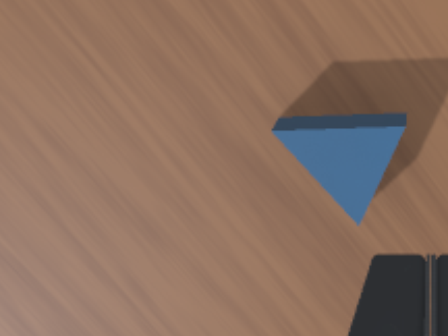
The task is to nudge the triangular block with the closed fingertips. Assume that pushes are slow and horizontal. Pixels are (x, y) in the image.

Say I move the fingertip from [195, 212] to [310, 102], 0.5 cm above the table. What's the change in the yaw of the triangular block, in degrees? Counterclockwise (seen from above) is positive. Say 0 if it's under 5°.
-50
